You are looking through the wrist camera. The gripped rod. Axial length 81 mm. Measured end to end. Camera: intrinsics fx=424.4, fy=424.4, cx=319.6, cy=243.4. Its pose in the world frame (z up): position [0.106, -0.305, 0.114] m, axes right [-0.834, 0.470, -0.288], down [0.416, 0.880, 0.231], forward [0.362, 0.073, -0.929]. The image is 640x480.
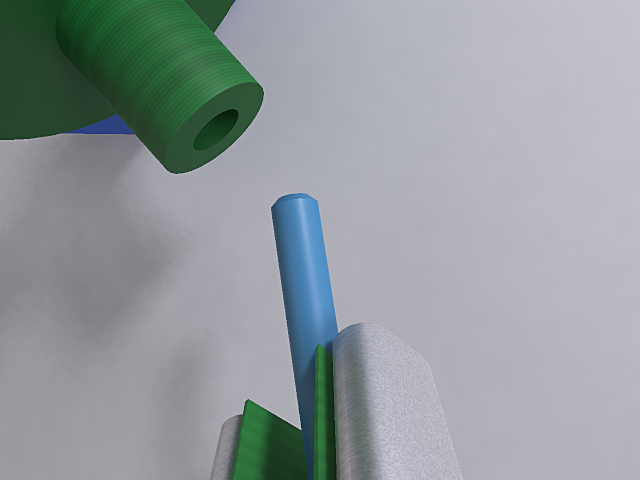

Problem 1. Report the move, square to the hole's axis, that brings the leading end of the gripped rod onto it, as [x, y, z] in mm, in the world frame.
[2.1, 0.6, 0.7]
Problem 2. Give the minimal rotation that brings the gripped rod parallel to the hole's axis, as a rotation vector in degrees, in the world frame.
[-19, -5, 27]
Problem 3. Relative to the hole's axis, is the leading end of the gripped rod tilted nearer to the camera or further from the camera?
further
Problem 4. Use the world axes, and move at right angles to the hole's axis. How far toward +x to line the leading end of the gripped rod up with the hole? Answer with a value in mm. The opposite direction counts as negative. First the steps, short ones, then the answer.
Move to the right ≈ -2.3 mm, along [-0.90, -0.24, -0.36]
Move further from the camera ≈ 0.1 mm, along [0.35, 0.09, -0.93]
x: -2.3 × -0.9 + 0.1 × 0.35 = 2.1 mm
So: 2.1
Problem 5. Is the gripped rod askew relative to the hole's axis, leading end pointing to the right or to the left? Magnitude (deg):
right, 33 degrees
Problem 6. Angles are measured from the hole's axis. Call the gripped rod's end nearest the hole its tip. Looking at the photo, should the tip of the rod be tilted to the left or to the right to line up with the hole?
To the left.
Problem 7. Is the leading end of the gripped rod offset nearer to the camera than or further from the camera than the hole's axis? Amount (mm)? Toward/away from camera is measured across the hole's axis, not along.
nearer, 0.1 mm
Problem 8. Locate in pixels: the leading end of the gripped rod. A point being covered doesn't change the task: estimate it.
[293, 198]
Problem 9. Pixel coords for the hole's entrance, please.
[216, 130]
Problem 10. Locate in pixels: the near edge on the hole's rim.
[208, 122]
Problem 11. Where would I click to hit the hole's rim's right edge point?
[237, 111]
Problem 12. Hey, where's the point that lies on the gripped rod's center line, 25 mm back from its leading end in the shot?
[313, 334]
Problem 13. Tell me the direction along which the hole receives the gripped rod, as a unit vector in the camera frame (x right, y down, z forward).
[-0.67, -0.74, 0.02]
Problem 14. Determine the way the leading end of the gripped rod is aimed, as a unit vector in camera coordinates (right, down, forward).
[-0.15, -0.98, 0.15]
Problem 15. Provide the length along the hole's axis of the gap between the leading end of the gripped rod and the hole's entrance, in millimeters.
19.0 mm
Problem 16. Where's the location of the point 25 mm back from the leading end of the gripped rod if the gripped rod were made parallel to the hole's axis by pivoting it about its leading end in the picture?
[384, 299]
